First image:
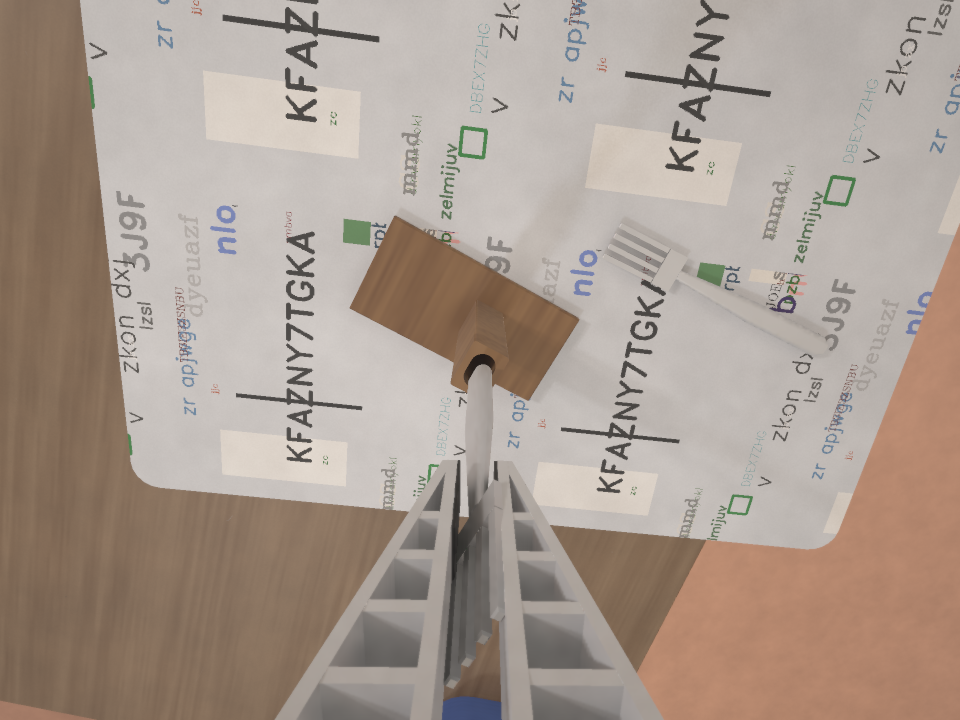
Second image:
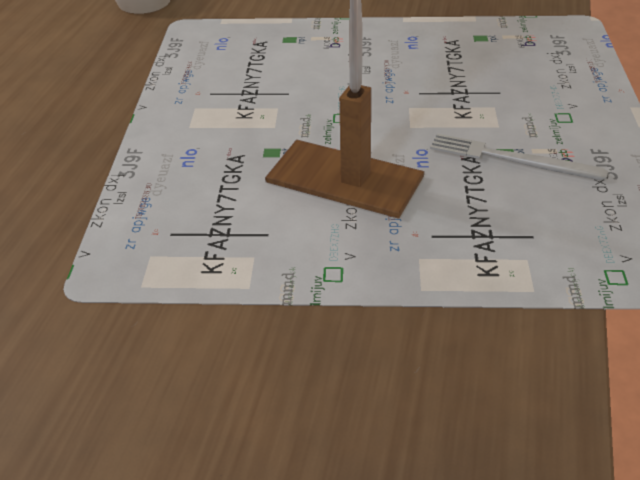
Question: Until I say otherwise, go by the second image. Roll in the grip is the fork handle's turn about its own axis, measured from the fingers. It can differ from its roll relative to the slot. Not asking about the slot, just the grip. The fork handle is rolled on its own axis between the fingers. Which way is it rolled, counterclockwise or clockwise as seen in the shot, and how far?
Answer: Clockwise, 28°
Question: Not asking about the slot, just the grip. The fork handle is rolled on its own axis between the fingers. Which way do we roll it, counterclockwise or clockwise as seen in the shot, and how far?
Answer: Counterclockwise, 28°
